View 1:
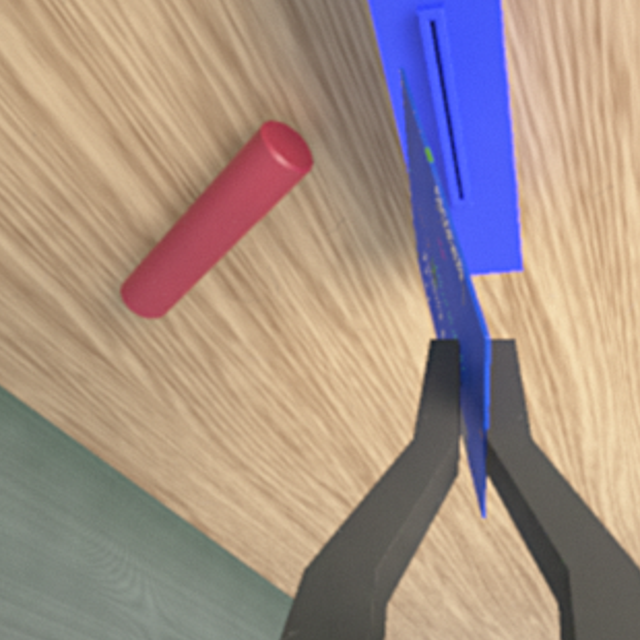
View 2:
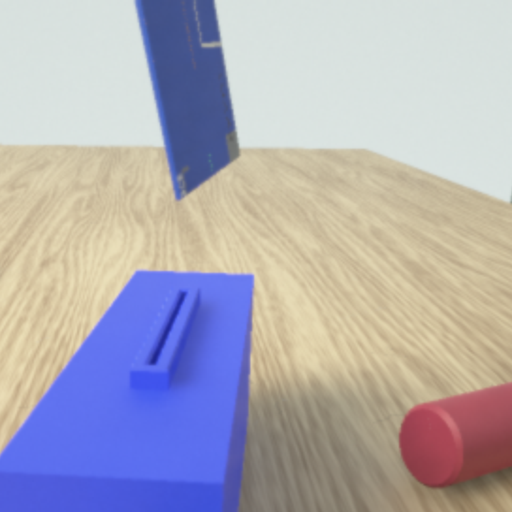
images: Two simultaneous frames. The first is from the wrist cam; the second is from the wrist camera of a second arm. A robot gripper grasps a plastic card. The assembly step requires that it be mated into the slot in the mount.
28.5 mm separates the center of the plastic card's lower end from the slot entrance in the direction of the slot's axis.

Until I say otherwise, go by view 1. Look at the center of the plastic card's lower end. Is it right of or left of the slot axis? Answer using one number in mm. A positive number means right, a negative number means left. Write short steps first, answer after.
Tip at (410, 173), slot at (448, 121)
Gap along the axis ≈ 28.5 mm
Pushed straight in, it lands at (416, 113)
Its miss has a component of 32.5 px left
Scale that way ≈ 3.55 px/mm
Offset = 32.5 / 3.55 = 9.2 mm
Answer: -9.2
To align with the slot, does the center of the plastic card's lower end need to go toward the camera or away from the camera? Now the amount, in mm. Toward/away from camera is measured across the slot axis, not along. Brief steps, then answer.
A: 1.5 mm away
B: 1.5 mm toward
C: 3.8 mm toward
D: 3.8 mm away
View 1: tip at (410, 173), slot at (448, 121)
View 2: tip at (213, 175), slot at (170, 321)
Let g be the gap along the axis, d the offset away from view 1's camera, and s the offset to the right in view 1
s ≈ -9.1 mm
In view 1 it looks 12.9 mm out along the axis: 0.51 g + 0.86 d + 0.04 s = 12.9
In view 2 it looks 26.1 mm out along the axis: 0.96 g + 0.25 d + 0.1 s = 26.1
Solving: g = 28.5 mm, d = -1.5 mm
Answer: A
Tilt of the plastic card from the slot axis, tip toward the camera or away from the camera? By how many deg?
away, 3°
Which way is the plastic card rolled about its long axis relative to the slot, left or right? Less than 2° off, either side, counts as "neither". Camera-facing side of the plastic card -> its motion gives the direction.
right
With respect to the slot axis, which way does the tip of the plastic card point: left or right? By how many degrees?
left, 12°
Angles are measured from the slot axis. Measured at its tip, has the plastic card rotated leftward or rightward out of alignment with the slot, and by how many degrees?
Leftward, 12°
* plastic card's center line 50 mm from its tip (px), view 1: (447, 306)
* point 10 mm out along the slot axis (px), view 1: (447, 141)
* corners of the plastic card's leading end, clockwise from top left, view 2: (178, 199), (235, 157), (239, 157), (183, 198)
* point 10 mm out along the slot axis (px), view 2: (170, 271)
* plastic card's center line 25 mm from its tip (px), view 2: (184, 18)
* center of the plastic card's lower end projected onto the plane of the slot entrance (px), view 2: (210, 327)
